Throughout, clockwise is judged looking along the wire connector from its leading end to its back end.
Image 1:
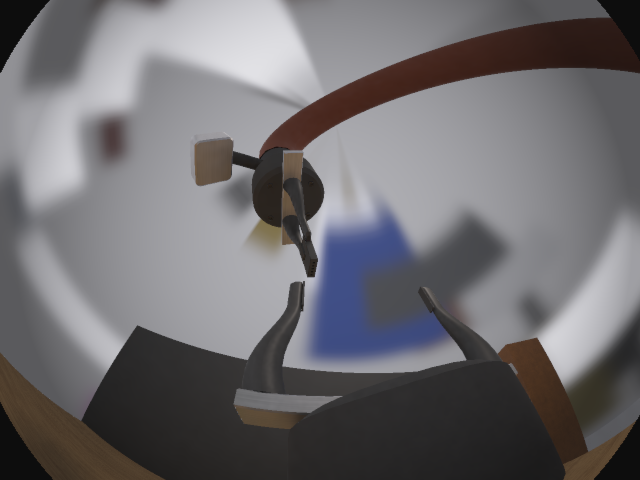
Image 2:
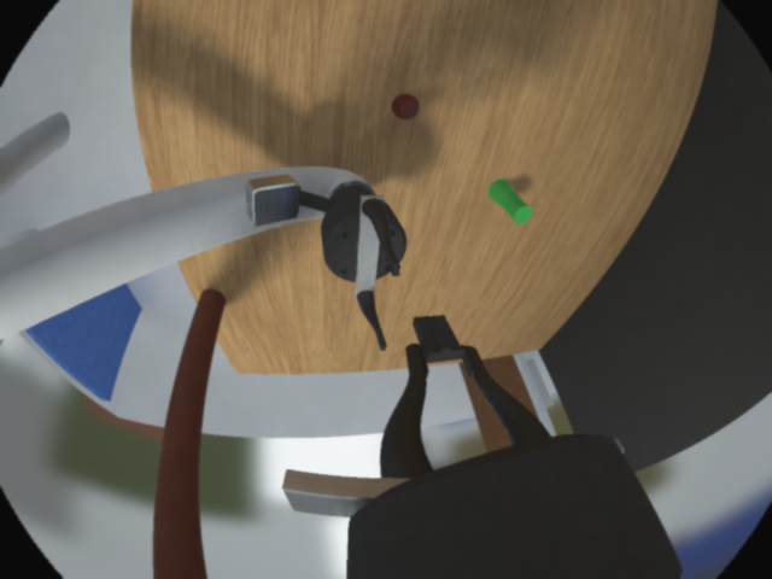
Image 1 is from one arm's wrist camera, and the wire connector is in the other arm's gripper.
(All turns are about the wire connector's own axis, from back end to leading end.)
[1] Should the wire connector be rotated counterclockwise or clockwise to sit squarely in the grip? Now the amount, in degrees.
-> Counterclockwise, 4.8°
